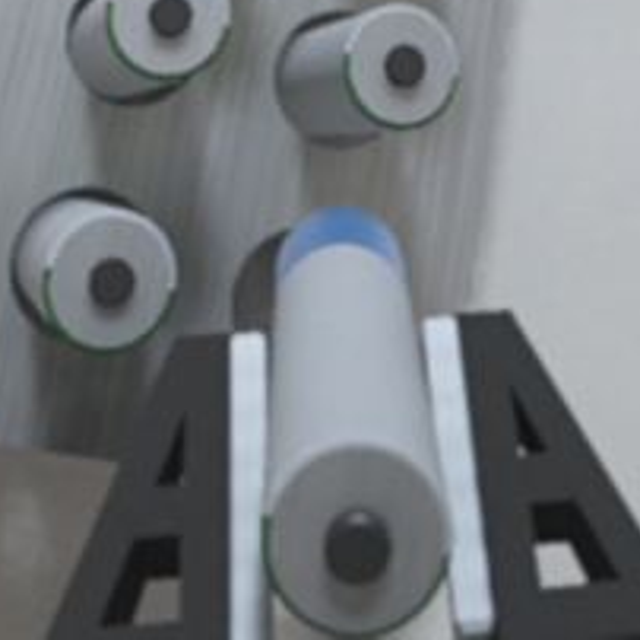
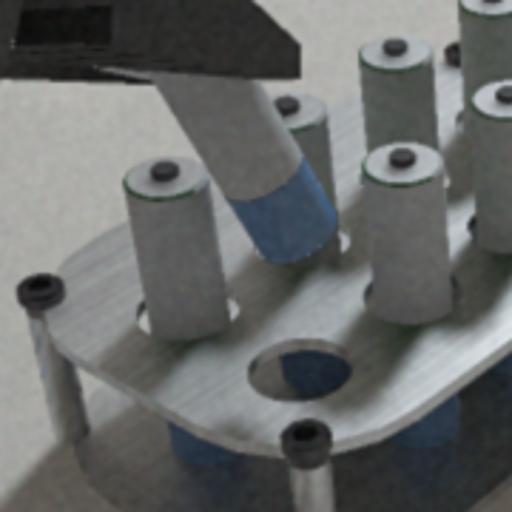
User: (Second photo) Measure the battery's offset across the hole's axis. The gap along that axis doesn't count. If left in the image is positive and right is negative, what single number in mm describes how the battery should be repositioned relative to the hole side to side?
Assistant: +2 mm

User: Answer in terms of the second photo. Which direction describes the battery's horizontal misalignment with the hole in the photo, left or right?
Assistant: Right

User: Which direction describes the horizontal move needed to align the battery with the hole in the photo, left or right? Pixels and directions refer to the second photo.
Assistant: Left

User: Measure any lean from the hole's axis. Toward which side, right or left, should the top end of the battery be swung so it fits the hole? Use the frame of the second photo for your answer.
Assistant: right

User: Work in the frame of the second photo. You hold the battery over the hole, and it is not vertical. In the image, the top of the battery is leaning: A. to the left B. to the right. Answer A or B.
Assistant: A

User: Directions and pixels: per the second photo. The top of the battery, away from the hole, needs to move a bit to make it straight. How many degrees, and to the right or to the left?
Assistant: 19° to the right

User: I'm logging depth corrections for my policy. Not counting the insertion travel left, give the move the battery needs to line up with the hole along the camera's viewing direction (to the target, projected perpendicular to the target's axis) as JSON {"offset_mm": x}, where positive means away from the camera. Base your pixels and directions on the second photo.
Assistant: {"offset_mm": -4}

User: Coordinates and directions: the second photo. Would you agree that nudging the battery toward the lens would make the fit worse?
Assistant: No

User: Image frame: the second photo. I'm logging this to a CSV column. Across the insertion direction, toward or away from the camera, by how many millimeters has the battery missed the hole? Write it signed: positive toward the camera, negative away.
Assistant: -4

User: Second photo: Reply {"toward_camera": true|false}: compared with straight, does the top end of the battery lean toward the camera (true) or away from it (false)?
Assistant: {"toward_camera": true}
